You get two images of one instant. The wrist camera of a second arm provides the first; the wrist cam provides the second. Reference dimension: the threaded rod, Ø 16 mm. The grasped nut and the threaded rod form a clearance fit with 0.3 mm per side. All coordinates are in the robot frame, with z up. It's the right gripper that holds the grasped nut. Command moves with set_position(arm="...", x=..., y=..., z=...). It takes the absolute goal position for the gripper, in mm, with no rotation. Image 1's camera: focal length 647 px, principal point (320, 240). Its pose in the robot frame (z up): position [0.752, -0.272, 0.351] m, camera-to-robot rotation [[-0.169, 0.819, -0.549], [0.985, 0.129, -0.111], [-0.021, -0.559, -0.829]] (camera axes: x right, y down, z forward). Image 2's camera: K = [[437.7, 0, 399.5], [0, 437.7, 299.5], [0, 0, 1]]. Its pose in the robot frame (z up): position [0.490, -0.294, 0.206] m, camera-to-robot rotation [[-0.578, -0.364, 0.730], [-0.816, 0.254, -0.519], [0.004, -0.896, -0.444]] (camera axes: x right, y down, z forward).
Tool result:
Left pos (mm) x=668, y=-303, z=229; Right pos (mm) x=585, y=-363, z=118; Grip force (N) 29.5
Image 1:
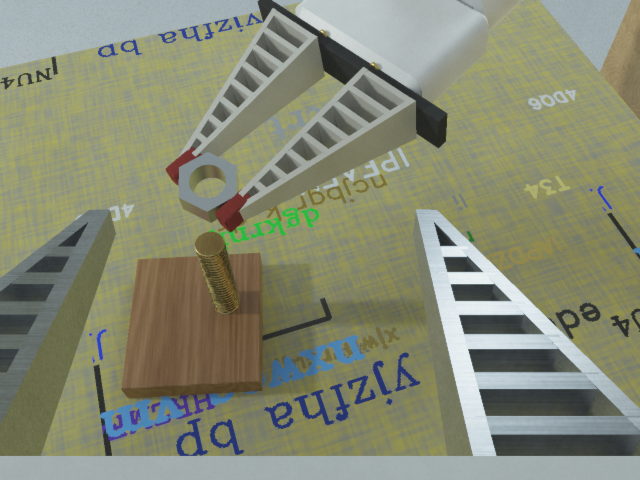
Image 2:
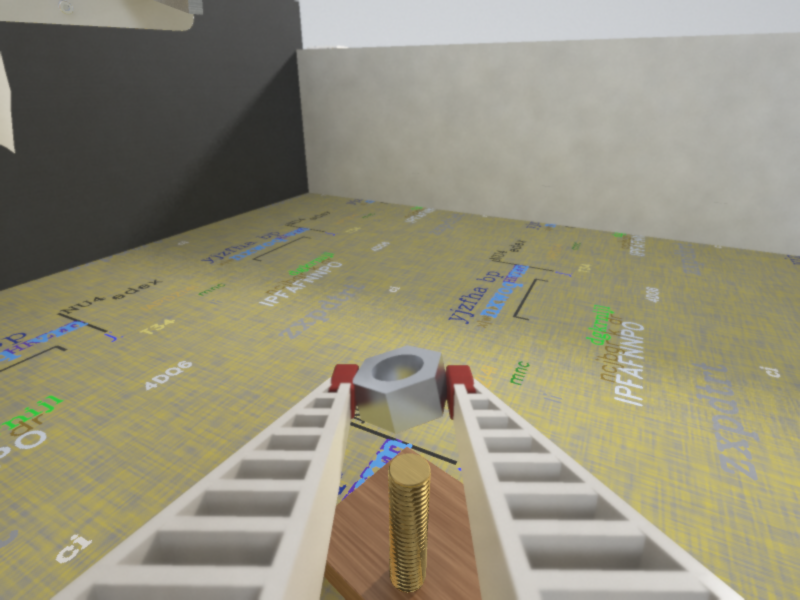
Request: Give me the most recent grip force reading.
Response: 29.5 N
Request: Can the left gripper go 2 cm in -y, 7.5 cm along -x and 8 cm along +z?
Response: set_position(arm="left", x=593, y=-323, z=309)
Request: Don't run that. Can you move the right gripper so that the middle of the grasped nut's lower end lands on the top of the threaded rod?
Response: set_position(arm="right", x=590, y=-369, z=82)
